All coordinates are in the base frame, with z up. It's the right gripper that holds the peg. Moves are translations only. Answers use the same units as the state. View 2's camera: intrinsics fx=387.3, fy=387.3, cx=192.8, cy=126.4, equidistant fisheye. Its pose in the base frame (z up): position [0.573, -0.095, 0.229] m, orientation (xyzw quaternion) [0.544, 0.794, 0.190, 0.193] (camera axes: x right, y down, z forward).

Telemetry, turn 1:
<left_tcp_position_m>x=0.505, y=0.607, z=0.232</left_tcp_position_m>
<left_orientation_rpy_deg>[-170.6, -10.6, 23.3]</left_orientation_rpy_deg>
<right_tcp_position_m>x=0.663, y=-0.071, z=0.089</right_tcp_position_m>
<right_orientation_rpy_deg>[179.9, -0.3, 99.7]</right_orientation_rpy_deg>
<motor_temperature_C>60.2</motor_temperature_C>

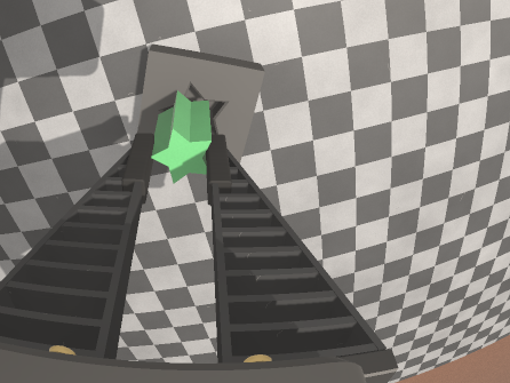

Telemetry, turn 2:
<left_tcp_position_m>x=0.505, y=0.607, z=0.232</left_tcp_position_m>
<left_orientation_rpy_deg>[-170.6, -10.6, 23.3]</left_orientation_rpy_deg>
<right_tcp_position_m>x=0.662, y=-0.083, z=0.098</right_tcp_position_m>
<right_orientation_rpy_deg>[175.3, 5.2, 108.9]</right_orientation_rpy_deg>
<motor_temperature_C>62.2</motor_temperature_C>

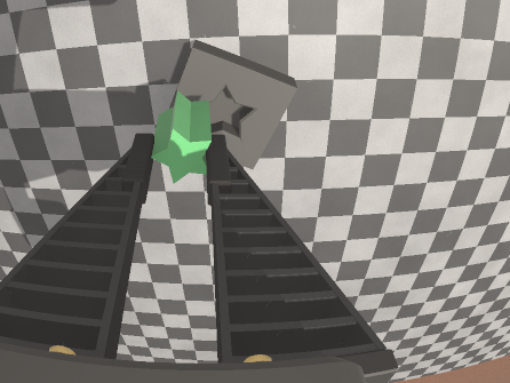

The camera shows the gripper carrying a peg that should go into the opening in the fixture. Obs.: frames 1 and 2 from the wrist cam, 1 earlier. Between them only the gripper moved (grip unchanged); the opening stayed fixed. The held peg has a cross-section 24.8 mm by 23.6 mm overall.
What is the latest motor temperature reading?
62.2 C
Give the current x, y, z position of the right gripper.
x=0.662, y=-0.083, z=0.098
